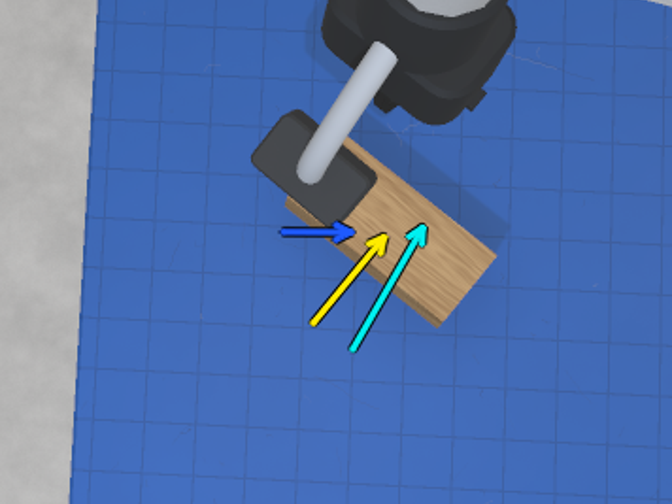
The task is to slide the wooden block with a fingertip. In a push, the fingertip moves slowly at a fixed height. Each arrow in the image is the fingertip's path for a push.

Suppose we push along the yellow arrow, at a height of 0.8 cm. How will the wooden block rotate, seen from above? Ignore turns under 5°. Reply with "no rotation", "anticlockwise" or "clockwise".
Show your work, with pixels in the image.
The push goes from (313, 323) to (384, 237).
In the image, it goes mostly up.
The center of mass is at (389, 230).
The push's line passes through the center of mass.
Pushing up, through the center of mass, slides it with almost no turn.
Answer: no rotation
